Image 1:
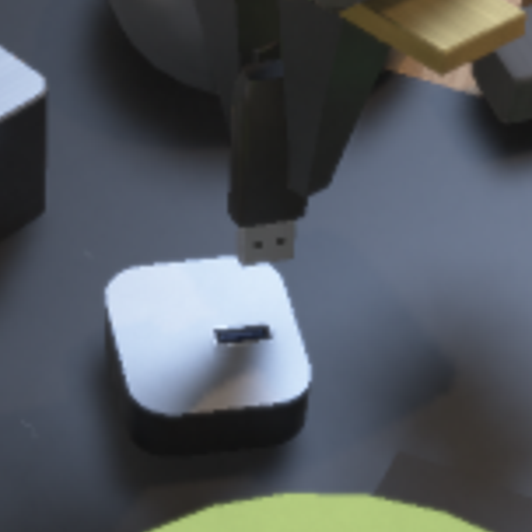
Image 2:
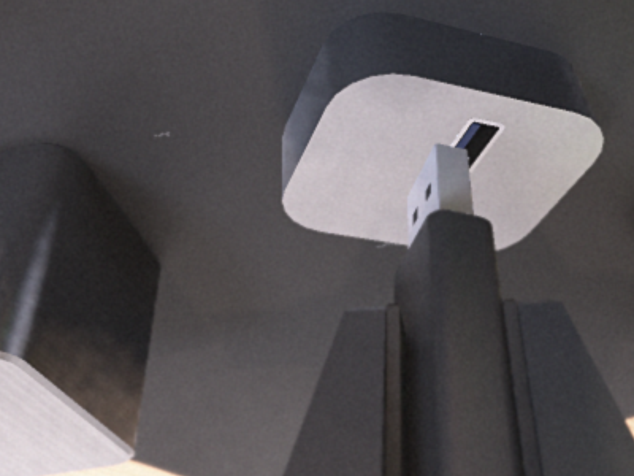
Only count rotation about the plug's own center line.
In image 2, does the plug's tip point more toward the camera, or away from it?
Away

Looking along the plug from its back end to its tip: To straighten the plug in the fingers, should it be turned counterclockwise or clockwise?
Counterclockwise

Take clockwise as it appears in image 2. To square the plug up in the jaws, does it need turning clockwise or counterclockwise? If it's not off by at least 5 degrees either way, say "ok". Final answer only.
Counterclockwise

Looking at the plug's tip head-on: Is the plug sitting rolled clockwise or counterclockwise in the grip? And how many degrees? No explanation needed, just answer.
Counterclockwise, 24 degrees

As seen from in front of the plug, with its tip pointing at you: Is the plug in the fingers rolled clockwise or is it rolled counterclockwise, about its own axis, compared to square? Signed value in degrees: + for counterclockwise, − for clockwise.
+24
